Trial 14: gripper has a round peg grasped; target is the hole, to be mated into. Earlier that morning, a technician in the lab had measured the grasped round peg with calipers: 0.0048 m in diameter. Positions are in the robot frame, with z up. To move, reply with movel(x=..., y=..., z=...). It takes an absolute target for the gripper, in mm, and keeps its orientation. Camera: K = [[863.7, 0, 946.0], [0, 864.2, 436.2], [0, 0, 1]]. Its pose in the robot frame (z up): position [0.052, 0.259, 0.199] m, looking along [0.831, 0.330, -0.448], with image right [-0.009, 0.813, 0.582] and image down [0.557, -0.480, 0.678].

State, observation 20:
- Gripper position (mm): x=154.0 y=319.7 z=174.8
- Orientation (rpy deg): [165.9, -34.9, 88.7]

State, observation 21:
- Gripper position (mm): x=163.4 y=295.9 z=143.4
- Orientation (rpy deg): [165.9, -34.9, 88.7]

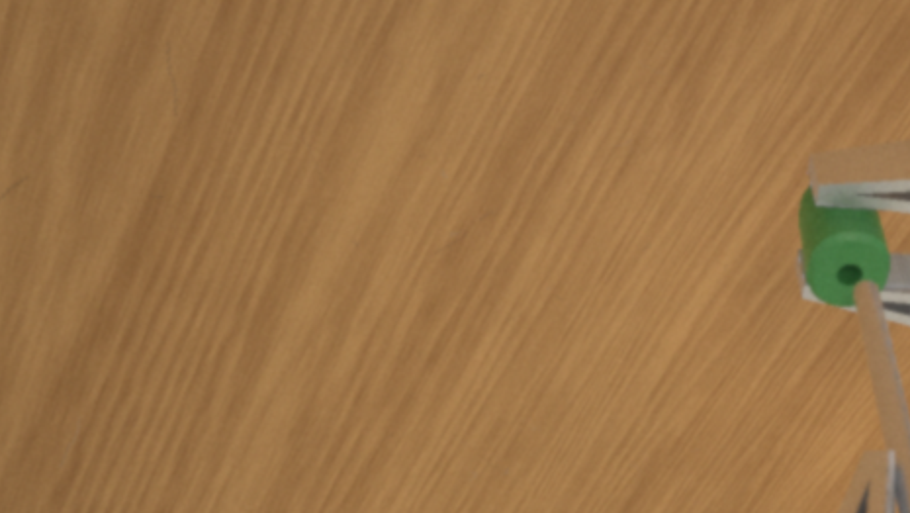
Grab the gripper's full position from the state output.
x=163.4 y=295.9 z=143.4

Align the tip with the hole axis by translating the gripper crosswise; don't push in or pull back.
movel(x=165.2, y=293.9, z=142.8)

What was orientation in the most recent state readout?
[165.9, -34.9, 88.7]
